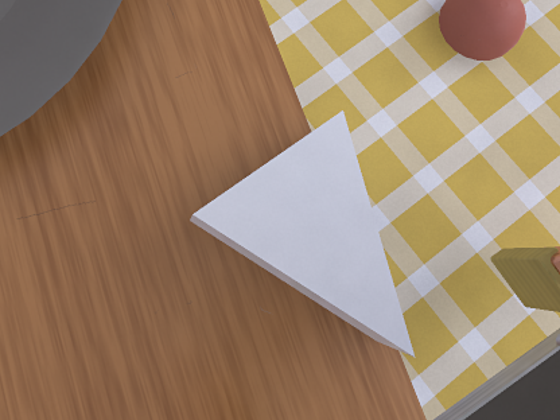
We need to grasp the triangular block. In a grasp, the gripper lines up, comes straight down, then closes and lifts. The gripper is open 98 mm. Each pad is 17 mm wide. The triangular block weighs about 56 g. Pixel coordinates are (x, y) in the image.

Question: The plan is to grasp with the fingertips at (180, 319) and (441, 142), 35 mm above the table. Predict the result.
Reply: The fingers miss it, and close on air.
